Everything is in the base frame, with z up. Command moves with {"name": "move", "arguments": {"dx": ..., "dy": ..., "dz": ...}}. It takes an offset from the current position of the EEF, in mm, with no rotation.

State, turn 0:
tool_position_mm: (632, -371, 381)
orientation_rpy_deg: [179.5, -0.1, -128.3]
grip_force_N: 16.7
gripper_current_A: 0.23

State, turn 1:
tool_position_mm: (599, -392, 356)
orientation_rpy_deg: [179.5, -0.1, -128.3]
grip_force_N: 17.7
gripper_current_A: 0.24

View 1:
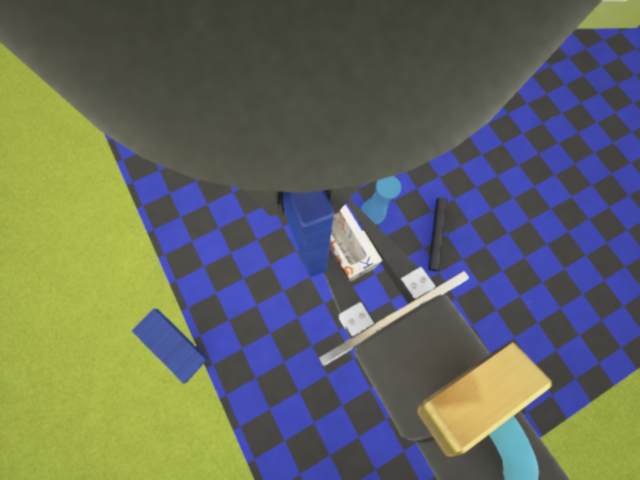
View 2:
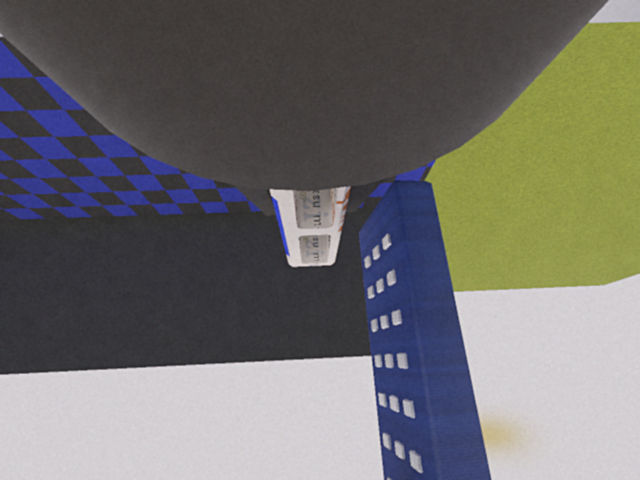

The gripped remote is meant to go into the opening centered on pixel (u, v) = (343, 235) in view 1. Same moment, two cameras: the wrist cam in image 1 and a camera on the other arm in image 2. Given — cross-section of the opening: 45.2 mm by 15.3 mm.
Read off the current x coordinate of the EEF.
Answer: 599
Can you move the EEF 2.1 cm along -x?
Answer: {"name": "move", "arguments": {"dx": -21, "dy": 0, "dz": 0}}
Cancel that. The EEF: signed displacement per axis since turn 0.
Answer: (-33, -21, -25)
